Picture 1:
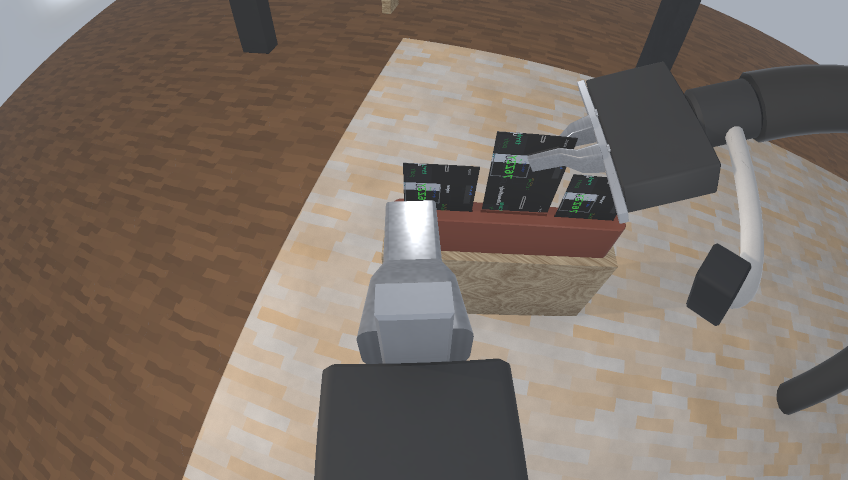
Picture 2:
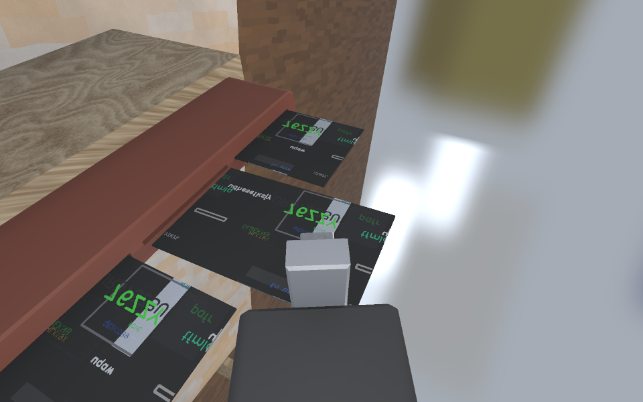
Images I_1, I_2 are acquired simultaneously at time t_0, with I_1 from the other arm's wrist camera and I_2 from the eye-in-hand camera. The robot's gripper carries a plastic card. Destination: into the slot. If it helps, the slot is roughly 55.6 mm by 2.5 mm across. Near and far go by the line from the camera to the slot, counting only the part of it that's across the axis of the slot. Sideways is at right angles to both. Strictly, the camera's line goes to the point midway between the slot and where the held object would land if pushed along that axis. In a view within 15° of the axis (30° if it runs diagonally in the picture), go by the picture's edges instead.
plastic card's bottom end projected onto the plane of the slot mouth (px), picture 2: (190, 200)
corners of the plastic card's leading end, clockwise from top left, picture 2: (153, 242), (229, 169), (229, 170), (154, 243)
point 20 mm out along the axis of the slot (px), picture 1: (519, 197)
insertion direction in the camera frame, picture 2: [-0.90, -0.31, 0.30]
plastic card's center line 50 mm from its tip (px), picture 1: (527, 170)
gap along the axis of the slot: 3.3 mm
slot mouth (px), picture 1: (514, 213)
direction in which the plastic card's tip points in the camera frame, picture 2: [-0.91, -0.27, 0.31]
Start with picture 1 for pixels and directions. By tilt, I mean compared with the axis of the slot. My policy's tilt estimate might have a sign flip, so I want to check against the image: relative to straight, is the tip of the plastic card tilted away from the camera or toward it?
The tip is tilted away from the camera.
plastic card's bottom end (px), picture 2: (195, 202)
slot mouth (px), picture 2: (190, 200)
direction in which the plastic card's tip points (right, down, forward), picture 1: [0.00, 0.51, 0.86]
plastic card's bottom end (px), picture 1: (515, 210)
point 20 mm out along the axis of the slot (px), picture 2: (225, 214)
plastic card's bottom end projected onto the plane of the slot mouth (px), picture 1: (514, 213)
